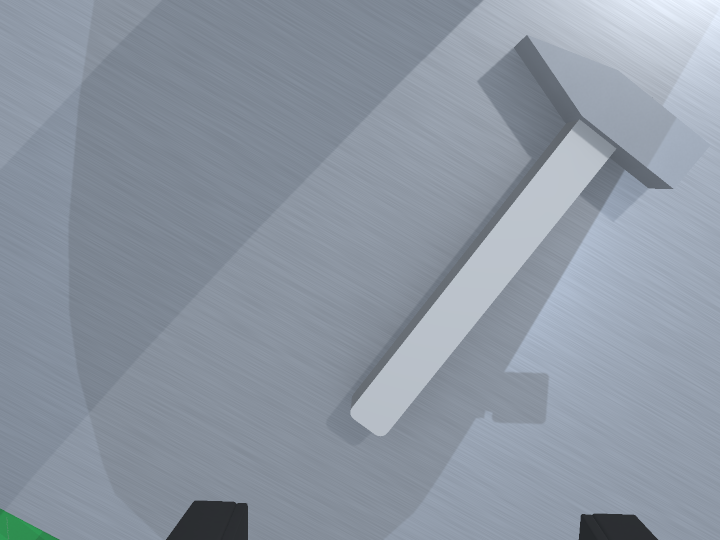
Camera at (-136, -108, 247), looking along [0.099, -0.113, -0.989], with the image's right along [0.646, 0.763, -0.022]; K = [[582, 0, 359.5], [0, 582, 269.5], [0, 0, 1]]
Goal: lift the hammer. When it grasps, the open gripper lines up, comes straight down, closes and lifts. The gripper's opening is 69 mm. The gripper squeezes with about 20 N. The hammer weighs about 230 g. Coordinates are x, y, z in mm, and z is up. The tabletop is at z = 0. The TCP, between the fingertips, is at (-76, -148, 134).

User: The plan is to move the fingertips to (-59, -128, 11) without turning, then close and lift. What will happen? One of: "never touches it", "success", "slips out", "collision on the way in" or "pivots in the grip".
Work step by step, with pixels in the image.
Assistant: Open fingertips: (372, 354) and (537, 358)
Their height above the table: 11 mm
Way in: clear.
The fingers overlap it by 5 mm from their tips.
Width at the pads: 26 mm
Once gripped, the pads press on it about 15° from head-on.
Weight: about 230 g
Center of mass: (599, 137), 114 mm horizontally from the middle of where it's gripped
That's more twist than the pads can resist.
Answer: pivots in the grip
